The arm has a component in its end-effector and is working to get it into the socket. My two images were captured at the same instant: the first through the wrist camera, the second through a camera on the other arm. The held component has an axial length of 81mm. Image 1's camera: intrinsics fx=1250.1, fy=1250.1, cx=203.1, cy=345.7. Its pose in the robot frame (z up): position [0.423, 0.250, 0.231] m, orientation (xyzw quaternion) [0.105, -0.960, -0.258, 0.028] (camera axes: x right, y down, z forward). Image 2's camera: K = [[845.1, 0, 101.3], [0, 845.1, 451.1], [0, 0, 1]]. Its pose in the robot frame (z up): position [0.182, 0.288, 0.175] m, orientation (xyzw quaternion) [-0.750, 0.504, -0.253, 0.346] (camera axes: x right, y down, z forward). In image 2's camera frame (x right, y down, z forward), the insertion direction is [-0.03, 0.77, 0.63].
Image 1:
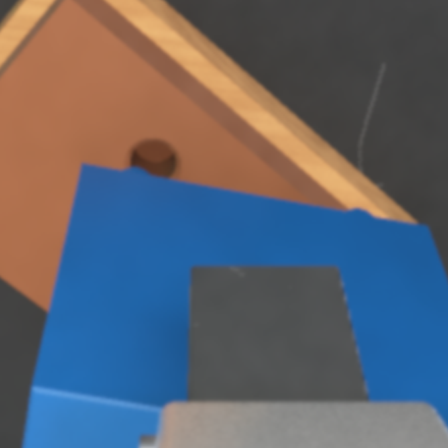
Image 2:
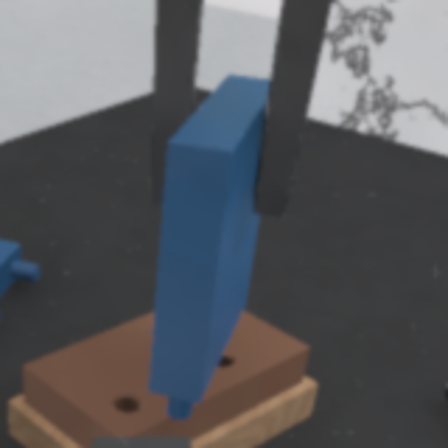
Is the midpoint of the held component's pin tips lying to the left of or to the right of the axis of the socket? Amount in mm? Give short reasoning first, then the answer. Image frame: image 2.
Leading end at [196, 378], socket at [175, 380]
Gap along the axis ≈ 2.4 mm
Pushed straight in, it lands at [195, 384]
Its miss has a component of 20.8 px right
Scale that way ≈ 3.21 px/mm
Offset = 20.8 / 3.21 = 6.5 mm
Answer: Right, 6.5 mm
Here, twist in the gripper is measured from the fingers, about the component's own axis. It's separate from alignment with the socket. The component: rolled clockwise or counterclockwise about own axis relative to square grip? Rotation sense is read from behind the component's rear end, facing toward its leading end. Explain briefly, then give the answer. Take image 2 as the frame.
Across its leading end, its midline runs from [185, 375] to [207, 380]
Square in the fingers, that would run from [185, 377] to [208, 379]
So it's rolled about 11° clockwise
Answer: Clockwise
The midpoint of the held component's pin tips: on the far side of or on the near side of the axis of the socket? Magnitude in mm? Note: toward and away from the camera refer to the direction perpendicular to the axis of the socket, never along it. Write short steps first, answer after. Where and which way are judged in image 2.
Image 2: leading end at [196, 378], socket at [175, 380]
Image 1: leading end at [245, 205], socket at [237, 233]
Let g be the gap along the axis, d the offset away from image 2's camera, and s the offset to the right in image 2
s ≈ 6.5 mm
In image 2 it looks 1.2 mm out along the axis: 0.83 g + 0.56 d - 0.01 s = 1.2
In image 1 it looks 1.8 mm across the axis (right is positive): -1.0 d + 0.05 s = 1.8
Solving: g = 2.5 mm, d = -1.5 mm
Answer: Near side, 1.5 mm
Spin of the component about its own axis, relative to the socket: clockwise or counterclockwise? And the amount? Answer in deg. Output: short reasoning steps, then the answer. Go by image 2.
Across its leading end, its midline runs from [185, 375] to [207, 380]
Matched to the socket, that would run from [188, 373] to [204, 383]
So it's rolled about 30° counterclockwise
Answer: Counterclockwise, 30 deg
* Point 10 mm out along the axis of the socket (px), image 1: [238, 257]
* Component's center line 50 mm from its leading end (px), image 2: [215, 226]
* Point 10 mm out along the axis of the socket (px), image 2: [178, 353]
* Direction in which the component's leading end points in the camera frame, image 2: [-0.03, 0.77, 0.63]
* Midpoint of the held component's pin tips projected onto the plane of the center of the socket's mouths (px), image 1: [245, 200]
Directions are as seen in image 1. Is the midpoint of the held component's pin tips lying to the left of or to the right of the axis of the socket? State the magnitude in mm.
Right, 1.8 mm
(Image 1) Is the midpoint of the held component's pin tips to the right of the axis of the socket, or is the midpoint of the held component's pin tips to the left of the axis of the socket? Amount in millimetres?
Right, 1.8 mm
